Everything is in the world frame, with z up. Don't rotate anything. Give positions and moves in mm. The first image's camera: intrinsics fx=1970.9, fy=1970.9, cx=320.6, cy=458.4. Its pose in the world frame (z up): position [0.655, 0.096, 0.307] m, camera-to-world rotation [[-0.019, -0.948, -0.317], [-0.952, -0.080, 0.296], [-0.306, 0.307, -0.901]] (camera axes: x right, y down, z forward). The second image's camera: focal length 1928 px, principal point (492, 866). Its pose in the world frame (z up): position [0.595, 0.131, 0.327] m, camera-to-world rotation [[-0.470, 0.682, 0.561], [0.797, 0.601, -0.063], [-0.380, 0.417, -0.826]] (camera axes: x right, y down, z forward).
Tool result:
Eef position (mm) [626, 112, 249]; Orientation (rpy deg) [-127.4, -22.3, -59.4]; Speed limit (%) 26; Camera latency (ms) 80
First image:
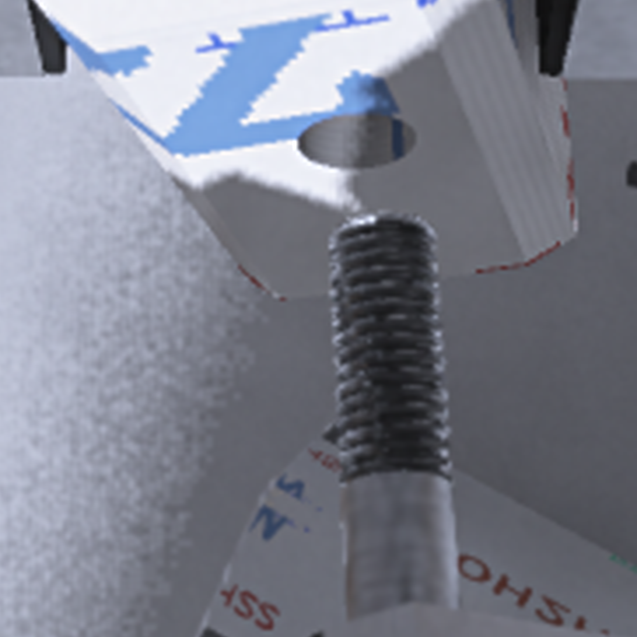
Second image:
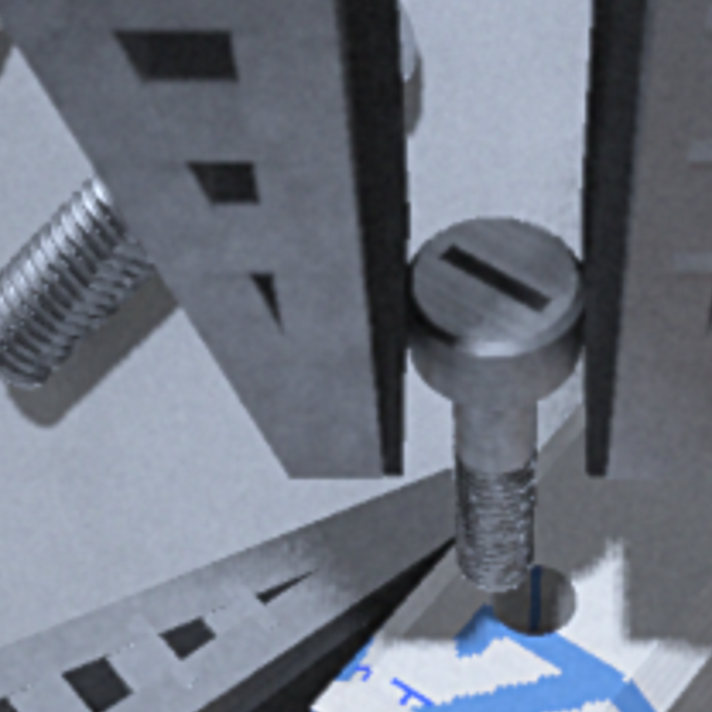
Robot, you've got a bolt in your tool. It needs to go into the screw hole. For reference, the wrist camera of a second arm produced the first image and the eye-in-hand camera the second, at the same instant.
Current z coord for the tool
249

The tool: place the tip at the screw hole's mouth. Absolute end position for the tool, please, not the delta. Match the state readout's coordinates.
[629, 114, 245]
